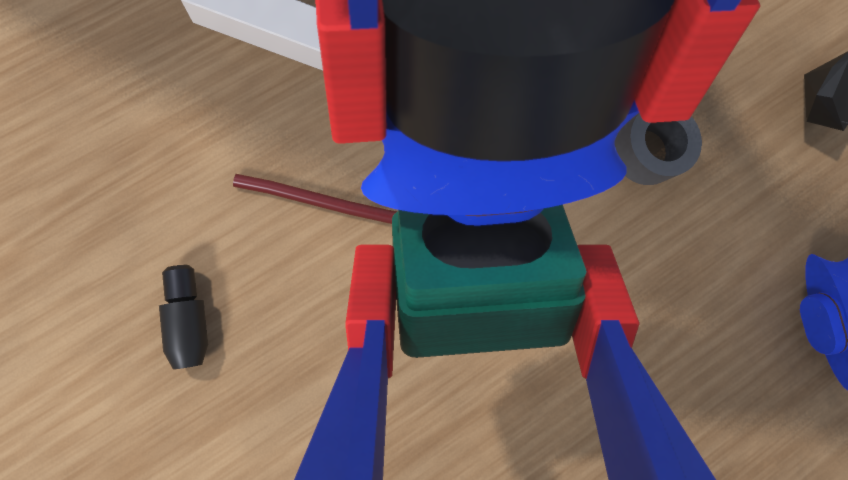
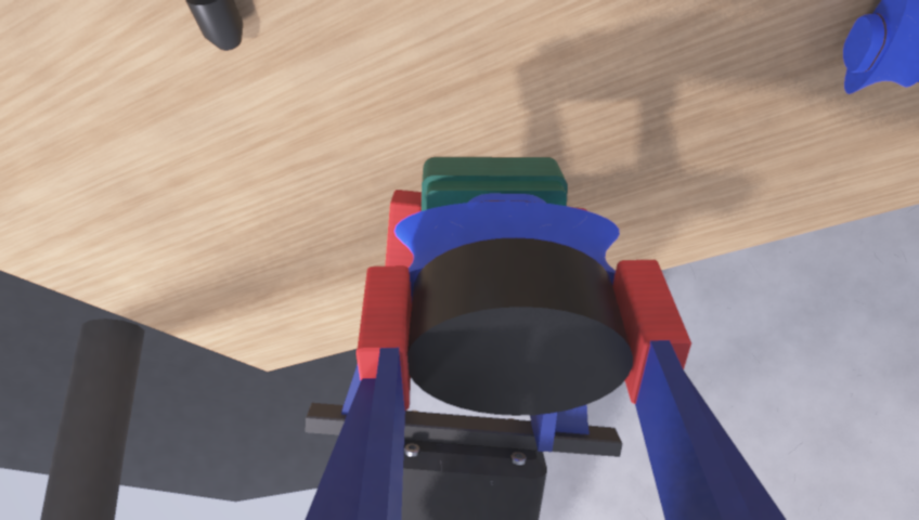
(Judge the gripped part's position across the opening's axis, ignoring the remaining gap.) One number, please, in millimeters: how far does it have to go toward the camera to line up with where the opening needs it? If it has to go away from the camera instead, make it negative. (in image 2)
-7.1 mm

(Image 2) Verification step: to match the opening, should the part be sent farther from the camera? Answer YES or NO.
YES

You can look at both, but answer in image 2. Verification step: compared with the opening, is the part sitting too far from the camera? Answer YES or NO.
NO

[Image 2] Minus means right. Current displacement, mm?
-3.8 mm

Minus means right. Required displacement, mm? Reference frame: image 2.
3.8 mm

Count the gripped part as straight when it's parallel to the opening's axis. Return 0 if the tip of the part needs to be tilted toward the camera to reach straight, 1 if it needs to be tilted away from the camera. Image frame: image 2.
1

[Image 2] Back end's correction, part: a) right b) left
a

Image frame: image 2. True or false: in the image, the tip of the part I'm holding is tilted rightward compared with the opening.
True

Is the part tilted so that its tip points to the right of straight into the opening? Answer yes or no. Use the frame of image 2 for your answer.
yes
